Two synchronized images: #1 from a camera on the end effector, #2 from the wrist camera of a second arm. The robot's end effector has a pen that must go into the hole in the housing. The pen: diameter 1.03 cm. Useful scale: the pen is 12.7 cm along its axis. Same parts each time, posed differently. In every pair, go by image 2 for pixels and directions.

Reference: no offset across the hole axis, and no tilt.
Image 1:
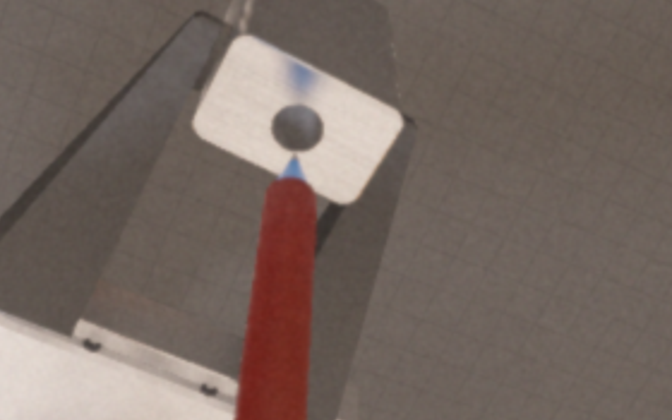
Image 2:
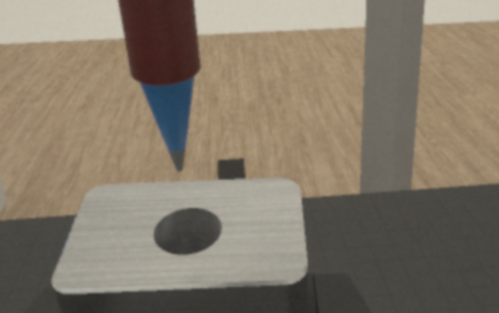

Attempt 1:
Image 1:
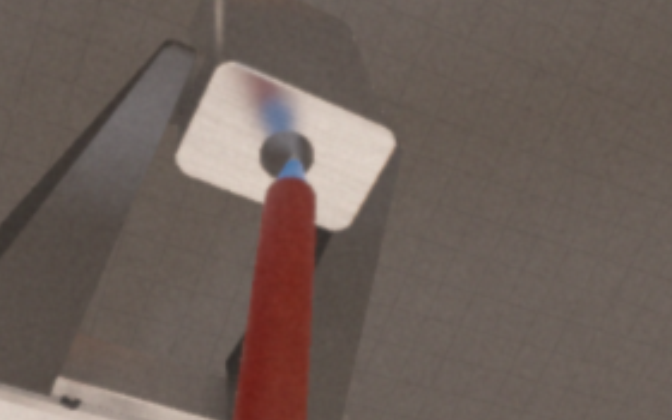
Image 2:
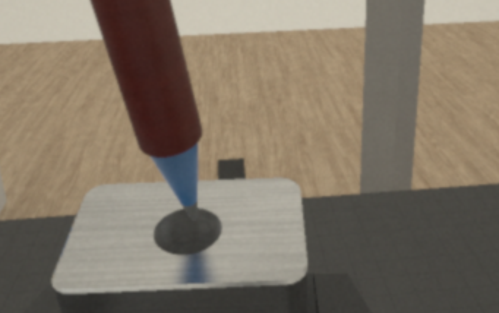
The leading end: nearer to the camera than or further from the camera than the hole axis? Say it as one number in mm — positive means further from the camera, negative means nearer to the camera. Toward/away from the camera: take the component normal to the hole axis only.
1.1
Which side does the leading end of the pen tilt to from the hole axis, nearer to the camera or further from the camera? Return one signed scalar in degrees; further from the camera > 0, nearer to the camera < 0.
3
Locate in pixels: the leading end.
(194, 218)
